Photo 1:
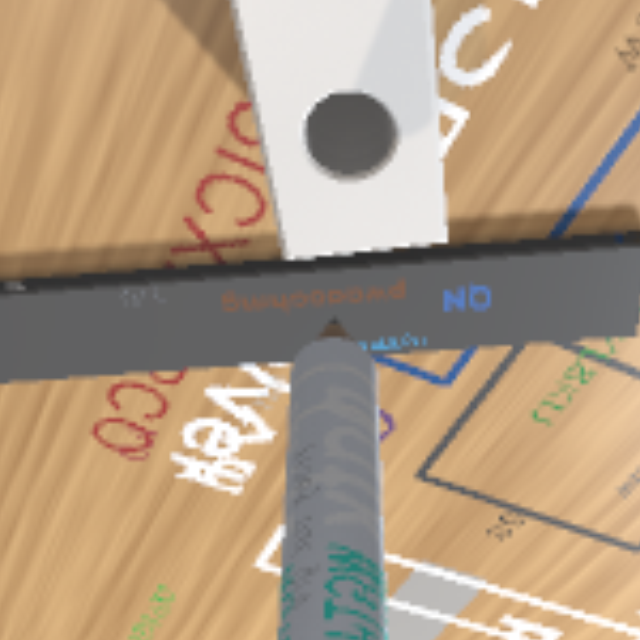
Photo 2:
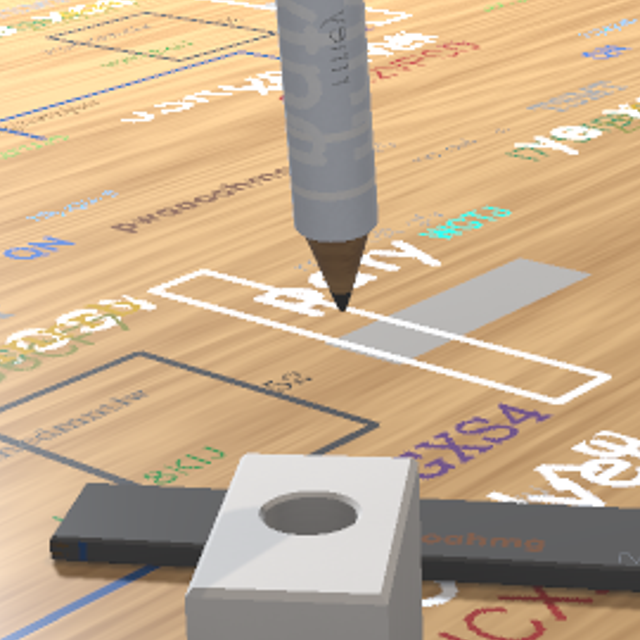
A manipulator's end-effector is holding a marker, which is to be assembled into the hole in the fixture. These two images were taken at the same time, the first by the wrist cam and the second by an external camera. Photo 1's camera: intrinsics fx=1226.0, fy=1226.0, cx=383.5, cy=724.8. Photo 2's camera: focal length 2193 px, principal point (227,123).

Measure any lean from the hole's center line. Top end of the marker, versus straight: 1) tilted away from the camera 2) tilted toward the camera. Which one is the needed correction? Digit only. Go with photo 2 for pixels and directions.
1

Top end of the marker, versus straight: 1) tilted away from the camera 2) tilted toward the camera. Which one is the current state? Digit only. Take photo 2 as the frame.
2

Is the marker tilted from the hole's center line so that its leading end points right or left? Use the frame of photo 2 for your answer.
right

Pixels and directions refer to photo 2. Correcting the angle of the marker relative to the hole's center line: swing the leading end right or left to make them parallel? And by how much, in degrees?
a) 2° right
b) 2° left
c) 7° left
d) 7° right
b

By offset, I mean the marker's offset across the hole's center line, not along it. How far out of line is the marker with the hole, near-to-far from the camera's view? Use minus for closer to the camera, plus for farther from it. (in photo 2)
+10.6 mm

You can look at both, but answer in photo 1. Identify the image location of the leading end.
(334,322)

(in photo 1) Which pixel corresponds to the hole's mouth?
(349,136)

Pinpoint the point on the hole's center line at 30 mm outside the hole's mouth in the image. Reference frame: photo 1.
(353,267)

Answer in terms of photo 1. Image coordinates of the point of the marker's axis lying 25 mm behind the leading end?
(333,418)

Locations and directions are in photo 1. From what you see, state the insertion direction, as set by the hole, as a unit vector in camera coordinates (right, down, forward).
[-0.04, -0.86, 0.51]

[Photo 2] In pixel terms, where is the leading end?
(342,309)

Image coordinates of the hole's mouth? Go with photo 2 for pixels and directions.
(310,512)

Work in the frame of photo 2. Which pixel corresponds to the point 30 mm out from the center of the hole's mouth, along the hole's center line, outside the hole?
(303,318)

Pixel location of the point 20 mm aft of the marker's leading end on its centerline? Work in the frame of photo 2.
(333,189)

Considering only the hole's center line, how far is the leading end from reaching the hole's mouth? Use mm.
27.4 mm

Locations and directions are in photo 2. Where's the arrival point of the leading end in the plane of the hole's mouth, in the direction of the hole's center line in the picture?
(348,481)

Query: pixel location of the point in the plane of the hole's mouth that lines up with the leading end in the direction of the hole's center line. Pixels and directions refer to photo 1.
(331,204)

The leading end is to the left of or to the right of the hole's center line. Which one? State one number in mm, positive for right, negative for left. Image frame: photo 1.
-3.0

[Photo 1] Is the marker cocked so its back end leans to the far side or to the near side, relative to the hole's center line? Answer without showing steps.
near side

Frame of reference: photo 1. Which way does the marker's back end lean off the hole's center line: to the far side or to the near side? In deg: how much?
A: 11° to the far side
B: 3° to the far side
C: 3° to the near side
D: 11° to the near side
D

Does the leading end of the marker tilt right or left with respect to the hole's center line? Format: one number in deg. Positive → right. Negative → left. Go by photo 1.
+1
